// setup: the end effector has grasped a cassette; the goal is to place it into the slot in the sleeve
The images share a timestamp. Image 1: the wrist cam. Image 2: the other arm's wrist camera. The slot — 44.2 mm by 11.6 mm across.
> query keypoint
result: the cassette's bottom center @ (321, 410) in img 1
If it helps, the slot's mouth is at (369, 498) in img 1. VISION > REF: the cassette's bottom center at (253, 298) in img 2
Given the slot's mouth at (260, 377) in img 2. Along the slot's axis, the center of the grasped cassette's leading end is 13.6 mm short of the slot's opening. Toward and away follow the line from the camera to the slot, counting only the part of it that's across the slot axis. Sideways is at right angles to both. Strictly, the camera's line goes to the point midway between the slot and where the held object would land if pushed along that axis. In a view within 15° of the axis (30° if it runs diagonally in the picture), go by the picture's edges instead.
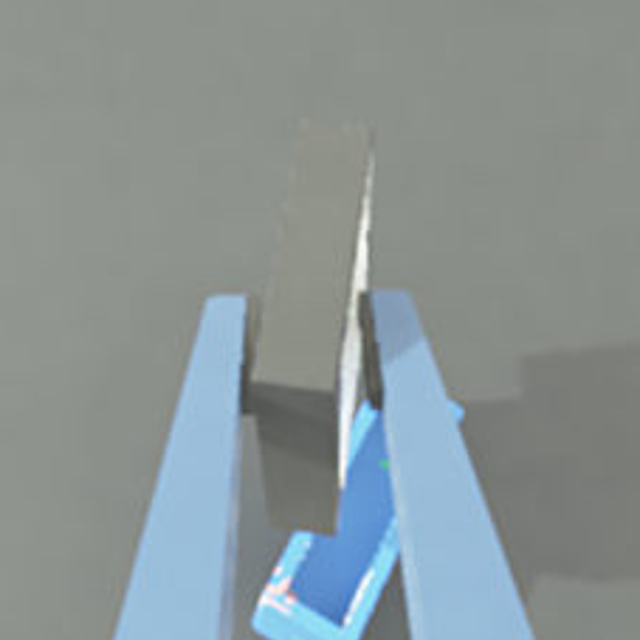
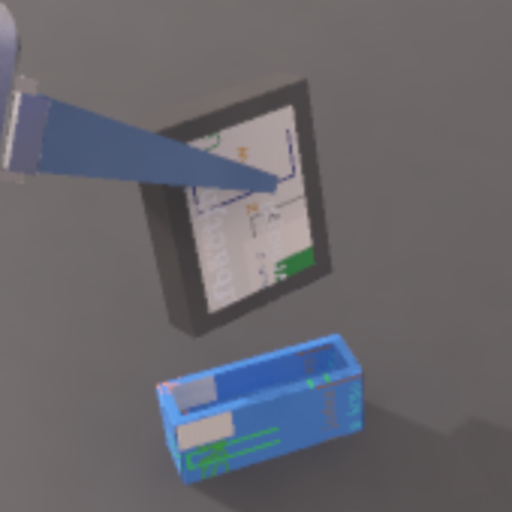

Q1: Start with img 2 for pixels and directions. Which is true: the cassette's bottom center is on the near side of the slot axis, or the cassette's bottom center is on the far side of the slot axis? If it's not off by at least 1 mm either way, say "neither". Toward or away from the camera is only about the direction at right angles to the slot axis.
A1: Far side

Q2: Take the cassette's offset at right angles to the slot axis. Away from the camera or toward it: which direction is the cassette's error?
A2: Away from the camera.

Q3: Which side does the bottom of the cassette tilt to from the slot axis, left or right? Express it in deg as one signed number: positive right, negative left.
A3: 3

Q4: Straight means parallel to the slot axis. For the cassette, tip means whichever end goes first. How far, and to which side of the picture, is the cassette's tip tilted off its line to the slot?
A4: 3° to the right

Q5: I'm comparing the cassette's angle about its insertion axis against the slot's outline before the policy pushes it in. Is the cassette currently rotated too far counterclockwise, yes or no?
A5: Yes.

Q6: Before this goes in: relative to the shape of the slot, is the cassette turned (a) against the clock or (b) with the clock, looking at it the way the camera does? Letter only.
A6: a

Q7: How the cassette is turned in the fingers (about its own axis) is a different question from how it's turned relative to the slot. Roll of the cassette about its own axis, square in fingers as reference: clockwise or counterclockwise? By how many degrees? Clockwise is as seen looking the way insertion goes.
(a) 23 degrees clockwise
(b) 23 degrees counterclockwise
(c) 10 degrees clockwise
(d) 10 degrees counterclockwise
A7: c

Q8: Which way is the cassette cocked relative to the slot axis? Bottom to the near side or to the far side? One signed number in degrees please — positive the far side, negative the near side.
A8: -9
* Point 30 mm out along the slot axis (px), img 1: (402, 439)
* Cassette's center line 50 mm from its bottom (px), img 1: (317, 252)
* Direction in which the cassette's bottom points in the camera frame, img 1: [0.05, 0.65, 0.76]
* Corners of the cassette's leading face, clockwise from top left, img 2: (170, 325), (306, 261), (332, 273), (194, 339)
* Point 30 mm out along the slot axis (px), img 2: (248, 280)
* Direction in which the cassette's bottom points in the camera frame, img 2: [0.09, 0.85, 0.52]
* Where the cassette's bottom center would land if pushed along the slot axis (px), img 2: (258, 340)
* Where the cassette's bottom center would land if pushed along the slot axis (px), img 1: (310, 437)
